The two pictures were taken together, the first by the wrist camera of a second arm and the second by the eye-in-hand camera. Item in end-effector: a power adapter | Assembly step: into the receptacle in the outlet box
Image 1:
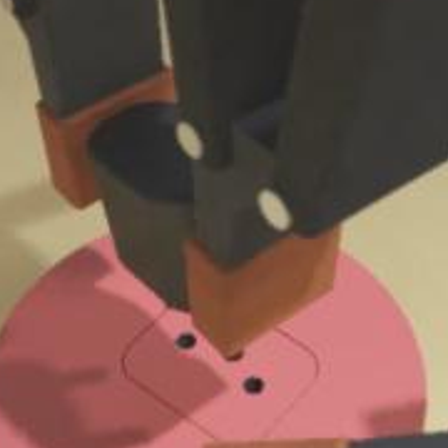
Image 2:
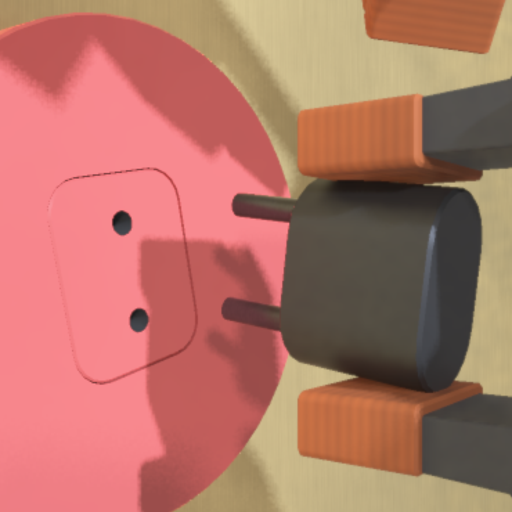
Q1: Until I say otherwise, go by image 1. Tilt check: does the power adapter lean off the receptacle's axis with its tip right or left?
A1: right

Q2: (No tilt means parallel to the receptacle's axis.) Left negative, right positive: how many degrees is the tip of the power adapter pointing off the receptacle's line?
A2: 5°

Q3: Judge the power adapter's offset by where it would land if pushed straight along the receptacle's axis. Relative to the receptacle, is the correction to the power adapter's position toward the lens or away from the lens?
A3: Away from the lens
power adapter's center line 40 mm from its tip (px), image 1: (170, 166)

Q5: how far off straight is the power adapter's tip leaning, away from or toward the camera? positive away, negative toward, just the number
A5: -5°
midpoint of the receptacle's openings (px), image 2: (130, 272)
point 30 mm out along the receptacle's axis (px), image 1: (215, 274)
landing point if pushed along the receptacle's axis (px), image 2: (154, 257)
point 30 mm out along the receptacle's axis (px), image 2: (250, 273)
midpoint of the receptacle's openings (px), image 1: (219, 362)
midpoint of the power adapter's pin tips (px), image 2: (232, 256)
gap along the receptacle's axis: 21 mm

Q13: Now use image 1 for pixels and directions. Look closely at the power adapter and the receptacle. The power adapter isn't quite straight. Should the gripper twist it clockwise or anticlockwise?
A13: anticlockwise

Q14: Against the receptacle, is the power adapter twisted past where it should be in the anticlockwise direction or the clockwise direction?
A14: clockwise
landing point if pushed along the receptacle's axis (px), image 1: (207, 385)
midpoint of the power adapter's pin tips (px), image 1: (203, 328)

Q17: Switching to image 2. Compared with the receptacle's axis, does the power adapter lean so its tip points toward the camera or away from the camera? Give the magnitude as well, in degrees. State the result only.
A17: toward, 1°

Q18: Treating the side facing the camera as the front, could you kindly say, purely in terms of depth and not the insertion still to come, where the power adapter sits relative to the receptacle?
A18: Behind it

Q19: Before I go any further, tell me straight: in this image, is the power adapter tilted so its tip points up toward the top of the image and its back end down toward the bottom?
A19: Yes

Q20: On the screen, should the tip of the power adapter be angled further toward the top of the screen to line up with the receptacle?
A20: No
